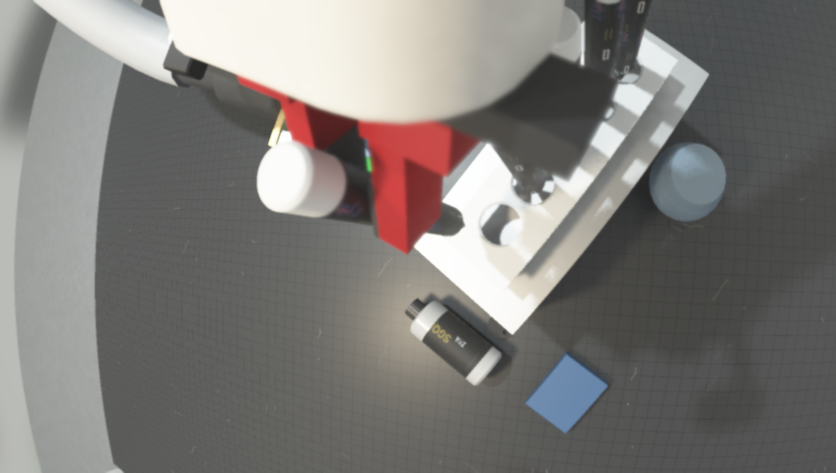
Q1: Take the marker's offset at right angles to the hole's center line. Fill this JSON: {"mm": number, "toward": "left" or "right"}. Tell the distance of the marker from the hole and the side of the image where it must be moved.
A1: {"mm": 15.6, "toward": "right"}
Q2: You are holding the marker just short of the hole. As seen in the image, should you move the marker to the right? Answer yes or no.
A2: Yes
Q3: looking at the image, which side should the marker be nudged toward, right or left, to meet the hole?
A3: right
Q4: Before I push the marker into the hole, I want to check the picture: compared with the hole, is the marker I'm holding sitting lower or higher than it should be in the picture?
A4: lower
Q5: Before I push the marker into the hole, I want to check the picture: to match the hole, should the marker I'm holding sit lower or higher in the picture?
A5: higher
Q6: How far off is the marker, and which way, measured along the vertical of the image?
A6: 1.4 mm toward the bottom
